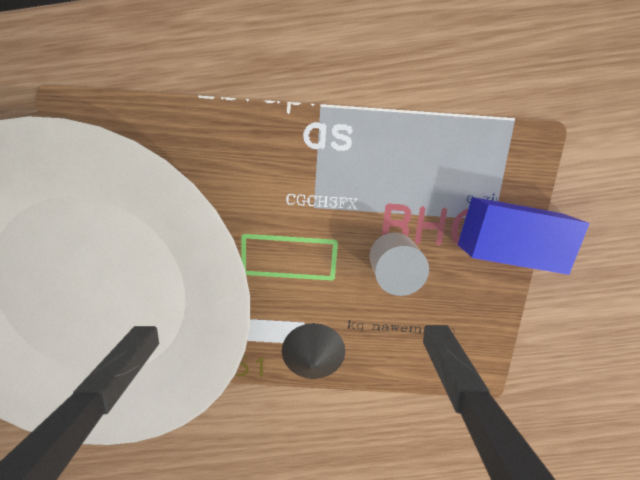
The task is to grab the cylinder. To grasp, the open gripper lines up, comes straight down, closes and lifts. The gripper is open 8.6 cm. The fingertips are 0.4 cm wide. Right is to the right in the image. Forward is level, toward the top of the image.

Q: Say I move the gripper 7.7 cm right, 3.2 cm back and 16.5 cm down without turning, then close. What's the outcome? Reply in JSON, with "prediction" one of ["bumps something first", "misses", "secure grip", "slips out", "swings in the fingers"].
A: {"prediction": "secure grip"}

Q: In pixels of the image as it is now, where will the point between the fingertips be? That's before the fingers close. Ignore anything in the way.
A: (408, 259)

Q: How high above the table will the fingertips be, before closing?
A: 0.7 cm
